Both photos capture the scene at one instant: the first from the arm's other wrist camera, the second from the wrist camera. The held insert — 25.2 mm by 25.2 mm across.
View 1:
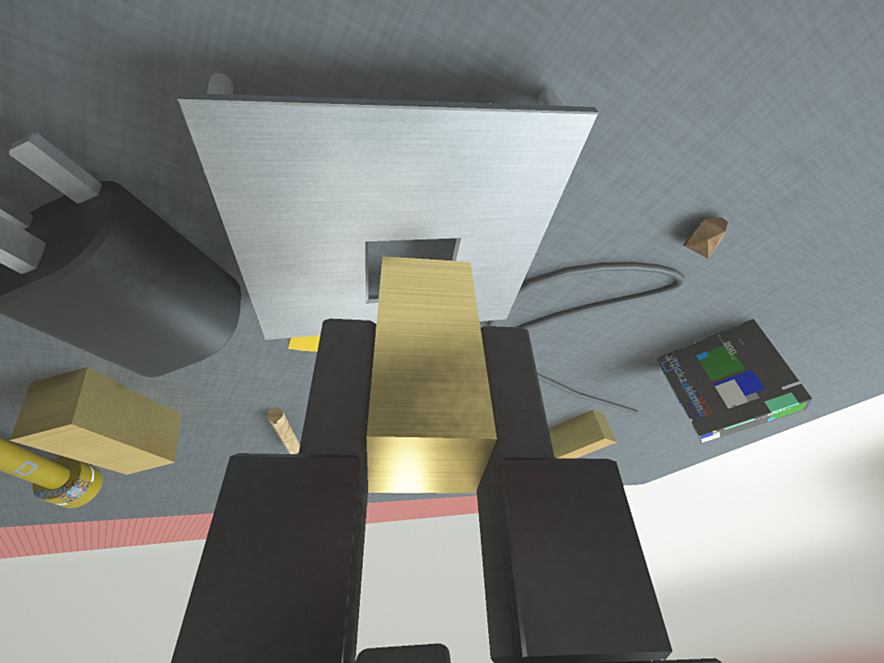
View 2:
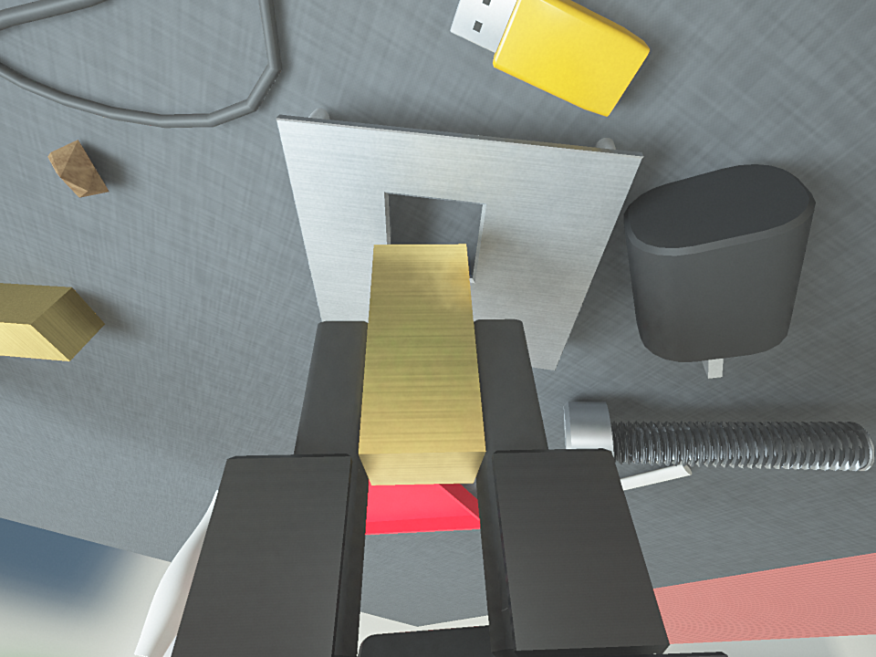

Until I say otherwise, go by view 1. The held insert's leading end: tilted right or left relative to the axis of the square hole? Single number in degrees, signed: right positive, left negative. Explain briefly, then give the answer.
Leading end at [423, 292]
50 mm back along its center line: [426, 438]
If it were straight, that would be at [459, 451]
The difference has a component of 29.0 px left
At about 4.27 px/mm, that's 29.0 / 4.27 = 6.8 mm
Its tail end leans asin(6.8 / 50) = 8° that way, so its leading end points right
Answer: 8
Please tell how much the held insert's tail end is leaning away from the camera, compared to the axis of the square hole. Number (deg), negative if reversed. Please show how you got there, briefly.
If it were straight, the held insert would be seen about 52° from end-on
It's seen about 41° from end-on
Its tail end leans 52 - 41 = 11° towards the camera, so its leading end points away from the camera
Answer: -11
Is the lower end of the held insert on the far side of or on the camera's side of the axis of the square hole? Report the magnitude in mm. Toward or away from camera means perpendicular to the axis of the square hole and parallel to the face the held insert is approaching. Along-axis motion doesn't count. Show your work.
View 1: leading end at [423, 292], square hole at [410, 272]
View 2: leading end at [420, 275], square hole at [432, 240]
Let g be the gap along the axis, d the offset away from view 1's camera, and s the offset to the right in view 1
s ≈ 2.7 mm
In view 1 it looks 6.7 mm out along the axis: 0.75 g + 0.66 d - 0.01 s = 6.7
In view 2 it looks 10.5 mm out along the axis: 0.59 g - 0.74 d + 0.32 s = 10.5
Solving: g = 12.0 mm, d = -3.4 mm
Answer: 3.4 mm to the camera's side
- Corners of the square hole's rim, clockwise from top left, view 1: [368, 243], [457, 240], [444, 296], [368, 301]
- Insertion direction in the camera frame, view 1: [-0.20, -0.82, 0.53]
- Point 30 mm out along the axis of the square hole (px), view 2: [415, 307]
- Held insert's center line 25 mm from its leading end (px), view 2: [421, 347]
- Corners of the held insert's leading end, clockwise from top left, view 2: [373, 244], [466, 244], [459, 300], [381, 301]
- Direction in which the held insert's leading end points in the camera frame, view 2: [-0.03, -0.84, 0.55]
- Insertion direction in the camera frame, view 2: [0.15, -0.72, 0.67]
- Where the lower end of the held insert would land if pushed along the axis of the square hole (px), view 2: [426, 250]
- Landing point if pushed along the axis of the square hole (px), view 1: [416, 263]
